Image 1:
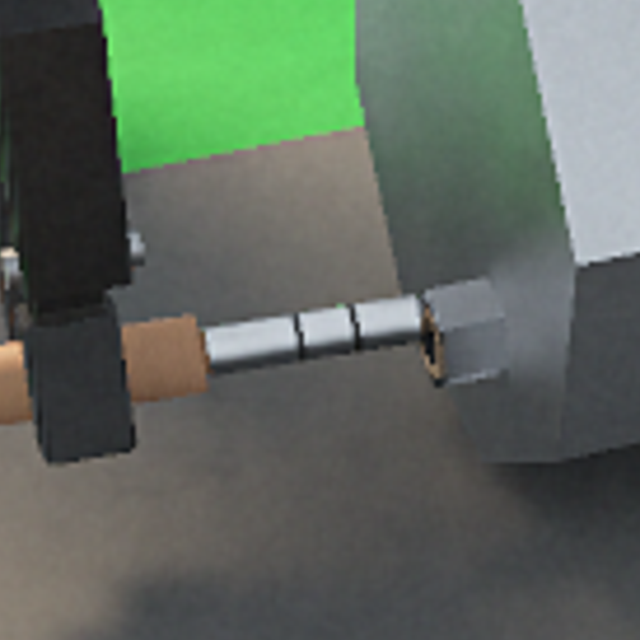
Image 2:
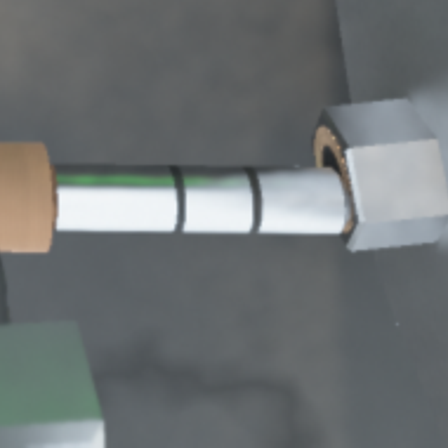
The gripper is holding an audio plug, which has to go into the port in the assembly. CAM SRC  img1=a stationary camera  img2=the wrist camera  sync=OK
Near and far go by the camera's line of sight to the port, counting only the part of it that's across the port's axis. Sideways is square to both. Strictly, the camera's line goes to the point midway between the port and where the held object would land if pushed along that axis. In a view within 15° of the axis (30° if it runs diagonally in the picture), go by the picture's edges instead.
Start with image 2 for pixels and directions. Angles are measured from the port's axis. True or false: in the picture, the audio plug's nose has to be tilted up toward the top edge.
True
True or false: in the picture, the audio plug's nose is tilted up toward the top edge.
False
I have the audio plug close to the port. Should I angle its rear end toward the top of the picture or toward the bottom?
Bottom
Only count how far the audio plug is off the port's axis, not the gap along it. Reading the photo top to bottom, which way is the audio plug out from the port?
Toward the bottom
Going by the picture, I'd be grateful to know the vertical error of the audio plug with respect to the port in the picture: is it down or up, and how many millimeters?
Down, 2.1 mm
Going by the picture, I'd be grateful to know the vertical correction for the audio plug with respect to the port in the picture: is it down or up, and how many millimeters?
Up, 2.1 mm
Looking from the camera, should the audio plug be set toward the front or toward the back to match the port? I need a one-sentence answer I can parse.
It should be set toward the back.
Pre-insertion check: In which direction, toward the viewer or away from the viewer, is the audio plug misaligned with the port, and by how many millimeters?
Toward the viewer, 2.6 mm
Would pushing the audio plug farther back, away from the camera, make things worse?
No
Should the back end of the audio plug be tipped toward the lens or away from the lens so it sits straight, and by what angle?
Away from the lens, 5°
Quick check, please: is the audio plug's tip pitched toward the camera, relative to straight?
No
